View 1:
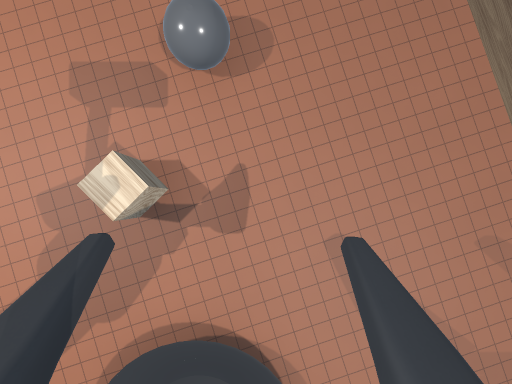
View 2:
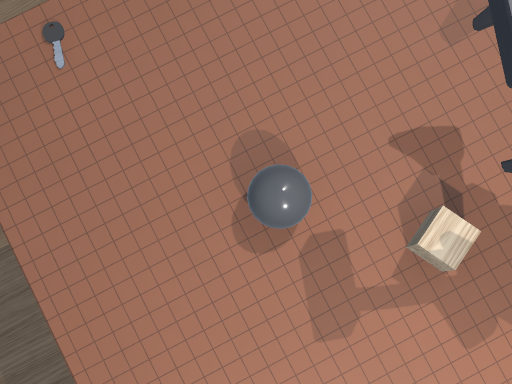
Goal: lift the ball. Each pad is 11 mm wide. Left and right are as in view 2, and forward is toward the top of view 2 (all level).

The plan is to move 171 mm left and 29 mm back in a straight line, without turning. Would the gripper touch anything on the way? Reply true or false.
false
